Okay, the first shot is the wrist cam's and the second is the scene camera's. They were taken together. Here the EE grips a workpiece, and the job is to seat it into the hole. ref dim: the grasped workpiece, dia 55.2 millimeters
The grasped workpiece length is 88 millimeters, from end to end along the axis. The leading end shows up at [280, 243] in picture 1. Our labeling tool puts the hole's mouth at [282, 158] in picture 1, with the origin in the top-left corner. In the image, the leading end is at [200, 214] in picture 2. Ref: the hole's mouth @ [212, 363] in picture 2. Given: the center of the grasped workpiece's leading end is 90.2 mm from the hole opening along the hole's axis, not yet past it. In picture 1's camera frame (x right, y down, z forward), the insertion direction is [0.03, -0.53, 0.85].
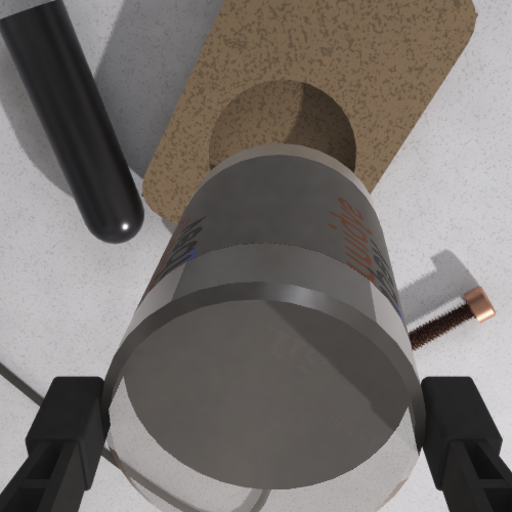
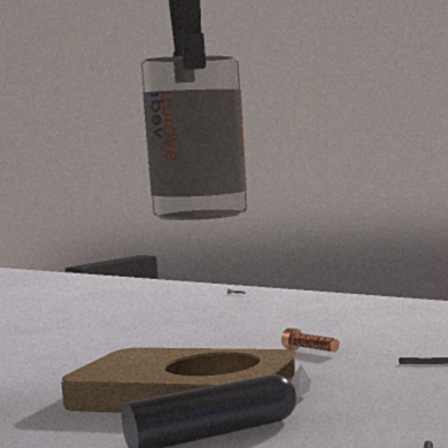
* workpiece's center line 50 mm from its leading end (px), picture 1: [271, 329]
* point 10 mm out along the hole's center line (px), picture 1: [282, 165]
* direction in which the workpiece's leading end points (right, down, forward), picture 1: [0.07, -0.53, 0.85]
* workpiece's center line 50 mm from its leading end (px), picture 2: [194, 127]
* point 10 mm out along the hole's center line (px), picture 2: [211, 347]
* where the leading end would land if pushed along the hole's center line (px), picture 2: [212, 363]
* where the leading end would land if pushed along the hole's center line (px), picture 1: [279, 158]
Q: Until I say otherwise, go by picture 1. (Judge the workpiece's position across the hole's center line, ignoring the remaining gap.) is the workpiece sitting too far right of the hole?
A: no
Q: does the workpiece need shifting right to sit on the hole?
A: yes
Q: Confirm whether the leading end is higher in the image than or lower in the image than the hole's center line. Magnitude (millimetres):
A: higher, 0.3 mm
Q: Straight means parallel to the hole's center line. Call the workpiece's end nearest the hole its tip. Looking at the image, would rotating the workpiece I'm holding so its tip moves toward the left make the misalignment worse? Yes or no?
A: No
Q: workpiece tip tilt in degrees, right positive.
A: 3
